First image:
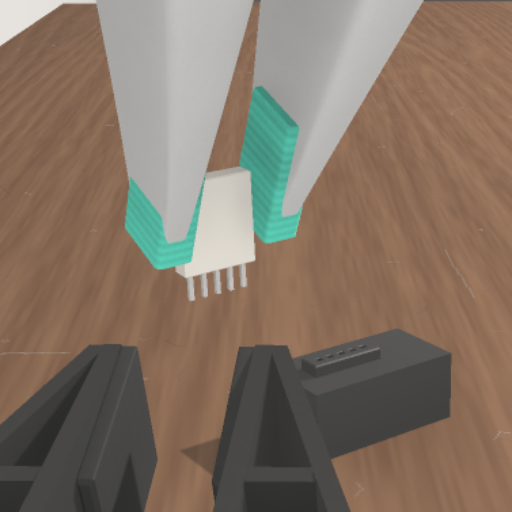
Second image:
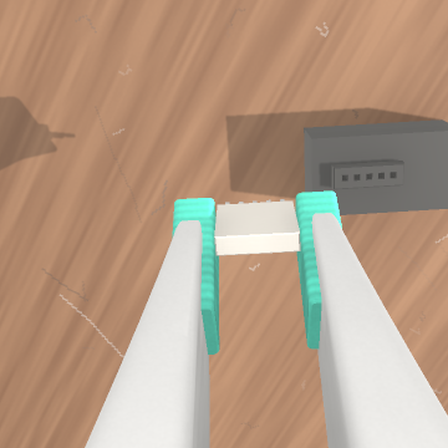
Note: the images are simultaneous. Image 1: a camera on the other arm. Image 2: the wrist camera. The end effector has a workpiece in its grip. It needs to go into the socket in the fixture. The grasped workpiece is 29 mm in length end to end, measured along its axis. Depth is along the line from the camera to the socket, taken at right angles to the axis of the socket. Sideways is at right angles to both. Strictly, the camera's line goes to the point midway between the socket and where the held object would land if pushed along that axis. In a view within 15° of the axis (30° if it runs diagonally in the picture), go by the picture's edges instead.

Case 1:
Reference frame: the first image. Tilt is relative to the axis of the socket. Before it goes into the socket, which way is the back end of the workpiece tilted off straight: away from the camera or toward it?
The back end is tilted 3° toward the camera.
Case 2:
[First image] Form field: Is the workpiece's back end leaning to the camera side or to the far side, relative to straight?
The back end leans 3° to the camera side.
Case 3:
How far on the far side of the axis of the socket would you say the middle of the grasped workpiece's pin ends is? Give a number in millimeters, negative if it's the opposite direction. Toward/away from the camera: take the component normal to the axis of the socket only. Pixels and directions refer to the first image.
-17
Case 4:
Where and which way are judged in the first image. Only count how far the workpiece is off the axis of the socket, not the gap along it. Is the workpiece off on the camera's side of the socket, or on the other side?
the camera's side
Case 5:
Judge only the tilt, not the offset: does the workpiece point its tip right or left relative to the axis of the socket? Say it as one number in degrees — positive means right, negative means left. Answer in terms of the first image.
0
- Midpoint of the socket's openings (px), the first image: (341, 352)
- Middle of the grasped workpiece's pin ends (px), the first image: (218, 292)
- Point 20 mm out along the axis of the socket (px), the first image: (339, 280)
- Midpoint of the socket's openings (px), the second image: (369, 176)
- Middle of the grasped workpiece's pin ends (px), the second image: (254, 202)
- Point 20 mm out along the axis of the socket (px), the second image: (384, 194)
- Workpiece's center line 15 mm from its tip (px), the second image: (256, 223)
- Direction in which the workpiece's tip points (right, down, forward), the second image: [-0.01, -0.43, 0.90]
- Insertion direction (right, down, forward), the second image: [-0.04, -0.39, 0.92]
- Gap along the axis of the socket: 24 mm
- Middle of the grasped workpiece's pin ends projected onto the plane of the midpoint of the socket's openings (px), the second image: (251, 180)
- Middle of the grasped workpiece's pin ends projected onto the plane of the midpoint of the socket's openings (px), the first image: (224, 384)
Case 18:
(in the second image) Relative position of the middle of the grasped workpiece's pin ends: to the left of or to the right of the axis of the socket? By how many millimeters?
30 mm left
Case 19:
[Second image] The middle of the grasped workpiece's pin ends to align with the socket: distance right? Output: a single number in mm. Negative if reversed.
30
